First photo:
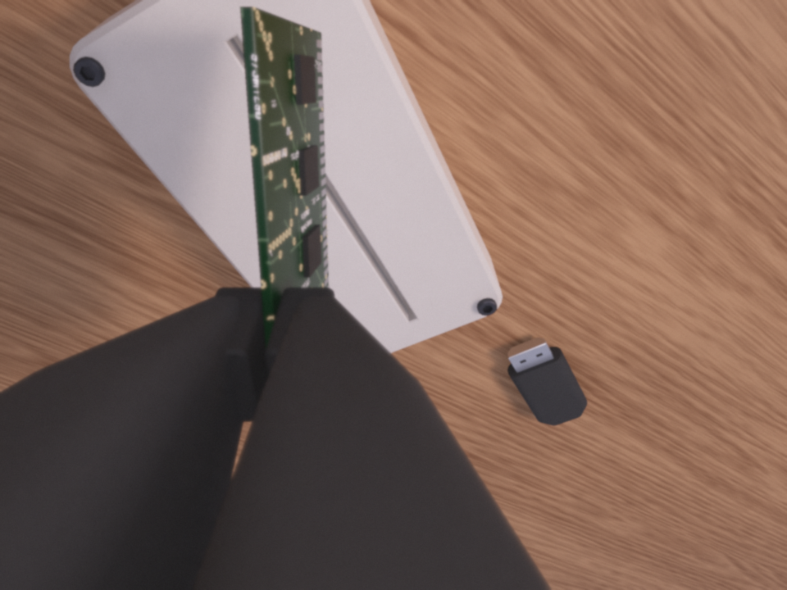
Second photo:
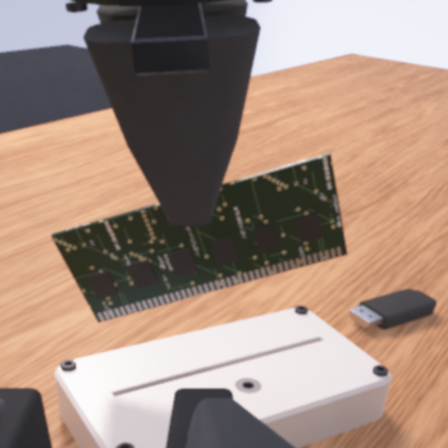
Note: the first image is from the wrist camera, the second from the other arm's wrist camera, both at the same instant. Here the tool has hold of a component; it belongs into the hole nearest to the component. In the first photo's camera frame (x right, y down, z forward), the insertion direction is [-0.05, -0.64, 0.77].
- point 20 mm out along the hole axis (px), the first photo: (337, 252)

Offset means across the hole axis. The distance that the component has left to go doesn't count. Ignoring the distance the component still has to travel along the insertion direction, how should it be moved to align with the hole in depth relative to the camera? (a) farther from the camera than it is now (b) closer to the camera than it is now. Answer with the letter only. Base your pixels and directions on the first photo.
a

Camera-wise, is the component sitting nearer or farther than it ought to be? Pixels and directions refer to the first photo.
nearer
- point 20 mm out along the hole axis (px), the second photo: (229, 316)
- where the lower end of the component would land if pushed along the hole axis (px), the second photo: (215, 366)

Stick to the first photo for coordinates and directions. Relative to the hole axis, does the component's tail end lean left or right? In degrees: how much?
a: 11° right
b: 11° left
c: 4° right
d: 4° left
b

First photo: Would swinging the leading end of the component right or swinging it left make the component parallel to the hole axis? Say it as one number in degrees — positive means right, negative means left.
-11
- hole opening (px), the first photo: (338, 206)
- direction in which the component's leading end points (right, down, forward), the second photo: [0.25, 0.66, 0.71]
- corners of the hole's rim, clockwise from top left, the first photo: (229, 47), (239, 41), (415, 316), (407, 320)
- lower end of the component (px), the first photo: (324, 269)

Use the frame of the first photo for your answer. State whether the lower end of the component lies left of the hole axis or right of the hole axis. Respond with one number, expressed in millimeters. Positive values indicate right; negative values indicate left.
-2.4
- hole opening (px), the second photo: (226, 363)
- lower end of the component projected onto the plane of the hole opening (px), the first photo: (330, 192)
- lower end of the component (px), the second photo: (220, 288)
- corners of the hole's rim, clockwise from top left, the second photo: (114, 391), (318, 337), (322, 340), (117, 395)

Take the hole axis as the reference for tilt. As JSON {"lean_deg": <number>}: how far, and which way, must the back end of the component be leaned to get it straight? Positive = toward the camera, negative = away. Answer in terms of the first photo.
{"lean_deg": -18}

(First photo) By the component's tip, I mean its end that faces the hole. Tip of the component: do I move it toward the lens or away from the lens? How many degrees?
Toward the lens, 18°
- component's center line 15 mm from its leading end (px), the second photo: (207, 252)
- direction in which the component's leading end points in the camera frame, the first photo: [0.11, -0.35, 0.93]
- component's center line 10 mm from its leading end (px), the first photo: (313, 285)

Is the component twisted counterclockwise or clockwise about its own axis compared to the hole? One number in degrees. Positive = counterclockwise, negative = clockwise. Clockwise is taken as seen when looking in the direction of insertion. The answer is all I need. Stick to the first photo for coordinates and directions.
-26

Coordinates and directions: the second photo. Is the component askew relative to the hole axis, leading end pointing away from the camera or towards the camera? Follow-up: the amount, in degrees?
11° away

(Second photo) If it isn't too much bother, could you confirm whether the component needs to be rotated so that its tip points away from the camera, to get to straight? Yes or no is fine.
No
